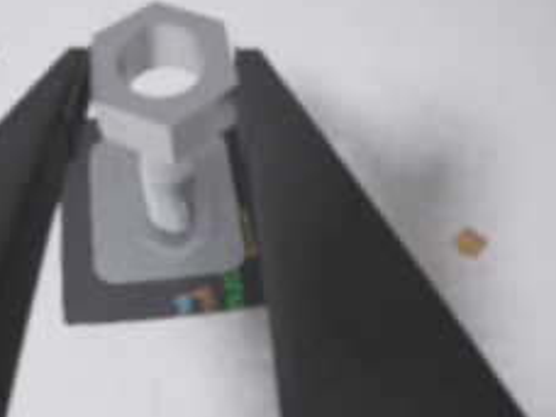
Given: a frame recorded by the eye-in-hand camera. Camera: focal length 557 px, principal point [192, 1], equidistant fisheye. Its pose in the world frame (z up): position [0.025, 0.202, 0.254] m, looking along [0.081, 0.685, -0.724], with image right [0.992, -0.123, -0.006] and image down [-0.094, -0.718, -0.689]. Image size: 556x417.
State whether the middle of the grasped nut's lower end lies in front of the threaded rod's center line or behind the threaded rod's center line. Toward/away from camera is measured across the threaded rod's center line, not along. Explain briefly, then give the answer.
Bottom at [165, 100], threaded rod at [166, 158]
Gap along the axis ≈ 58.5 mm
Pushed straight on, it lands at [173, 194]
Its miss has a component of 36.1 px toward the viewer
Scale that way ≈ 2.58 px/mm
Offset = 36.1 / 2.58 = 14.0 mm
So: in front

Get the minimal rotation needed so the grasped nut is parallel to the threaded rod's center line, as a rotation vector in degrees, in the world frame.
[0, 1, 0]

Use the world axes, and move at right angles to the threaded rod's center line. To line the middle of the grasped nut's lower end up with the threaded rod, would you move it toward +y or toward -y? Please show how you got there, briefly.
Move to the right ≈ -1.2 mm, along [1.00, -0.02, 0.00]
Move away from the viewer ≈ 14.0 mm, along [0.02, 1.00, 0.00]
y: -1.2 × -0.02 + 14.0 × 1.0 = 14.0 mm
So: +y

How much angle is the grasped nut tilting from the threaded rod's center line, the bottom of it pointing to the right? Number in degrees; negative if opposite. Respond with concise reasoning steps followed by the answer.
Bottom at [165, 100]
10 mm back along its center line: [163, 76]
If it were straight, that would be at [163, 76]
The difference has a component of 0.8 px to the left
At about 4.23 px/mm, that's 0.8 / 4.23 = 0.2 mm
Its top leans asin(0.2 / 10) = 1° that way, so its bottom points to the right
So: 1

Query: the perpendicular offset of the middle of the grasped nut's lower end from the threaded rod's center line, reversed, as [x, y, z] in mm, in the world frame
[-0.9, 14.0, 0.0]

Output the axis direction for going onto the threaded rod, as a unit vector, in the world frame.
[0.00, 0.00, -1.00]
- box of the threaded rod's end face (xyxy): [141, 136, 192, 181]
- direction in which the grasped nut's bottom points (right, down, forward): [0.02, 0.69, 0.72]
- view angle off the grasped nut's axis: 34°
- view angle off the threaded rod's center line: 28°
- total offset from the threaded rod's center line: 14.1 mm
